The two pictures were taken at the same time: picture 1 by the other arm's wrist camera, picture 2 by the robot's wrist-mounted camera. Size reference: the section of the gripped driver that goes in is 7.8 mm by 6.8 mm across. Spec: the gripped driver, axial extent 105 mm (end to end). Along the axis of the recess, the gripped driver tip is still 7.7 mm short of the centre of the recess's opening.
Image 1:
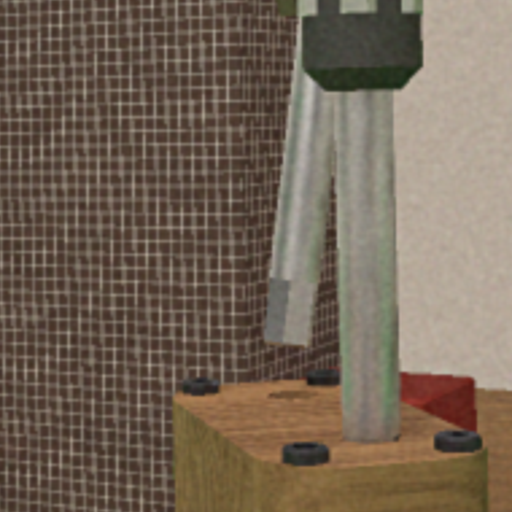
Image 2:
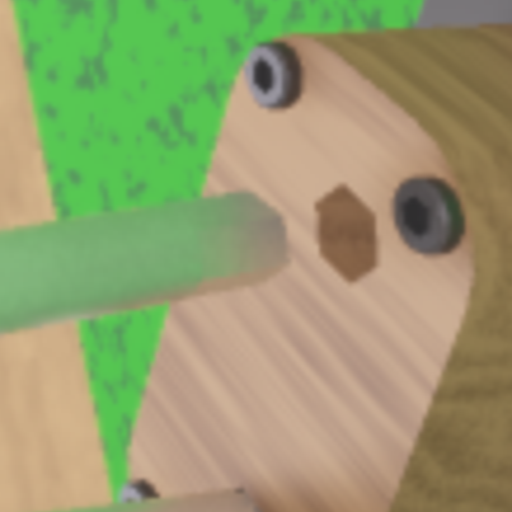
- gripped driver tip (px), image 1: [287, 345]
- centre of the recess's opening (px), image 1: [293, 394]
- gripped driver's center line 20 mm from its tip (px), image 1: [301, 215]
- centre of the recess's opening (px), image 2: [346, 233]
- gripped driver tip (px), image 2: [260, 236]
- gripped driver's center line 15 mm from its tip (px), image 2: [118, 260]
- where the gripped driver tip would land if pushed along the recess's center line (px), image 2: [339, 229]
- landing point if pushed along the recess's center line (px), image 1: [288, 395]
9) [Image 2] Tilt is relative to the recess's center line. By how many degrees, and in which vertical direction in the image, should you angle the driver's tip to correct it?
4° down
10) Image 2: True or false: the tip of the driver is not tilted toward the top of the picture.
False
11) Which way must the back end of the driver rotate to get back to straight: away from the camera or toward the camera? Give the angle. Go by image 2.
Away from the camera, 9°
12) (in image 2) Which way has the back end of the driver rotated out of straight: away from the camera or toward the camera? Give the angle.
Toward the camera, 9°
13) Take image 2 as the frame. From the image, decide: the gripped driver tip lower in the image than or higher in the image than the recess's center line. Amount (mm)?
0 mm
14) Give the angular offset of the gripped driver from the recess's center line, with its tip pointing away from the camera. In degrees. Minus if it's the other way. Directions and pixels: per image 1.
-5
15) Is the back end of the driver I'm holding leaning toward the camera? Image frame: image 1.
No.
